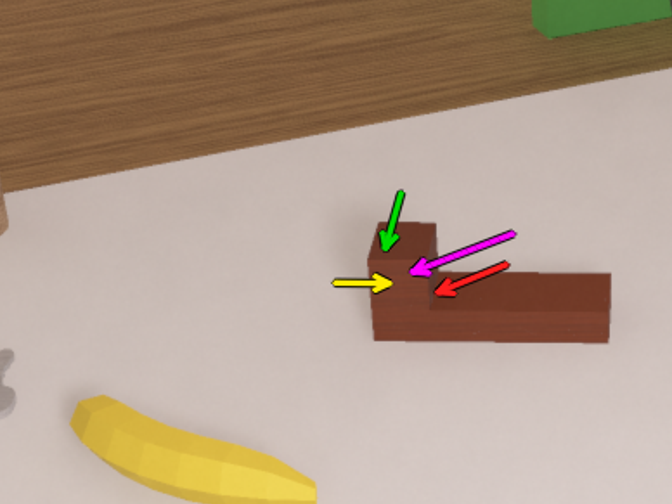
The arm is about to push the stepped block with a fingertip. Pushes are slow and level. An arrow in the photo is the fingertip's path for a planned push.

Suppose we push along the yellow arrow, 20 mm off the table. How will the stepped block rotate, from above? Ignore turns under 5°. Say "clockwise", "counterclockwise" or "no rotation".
no rotation
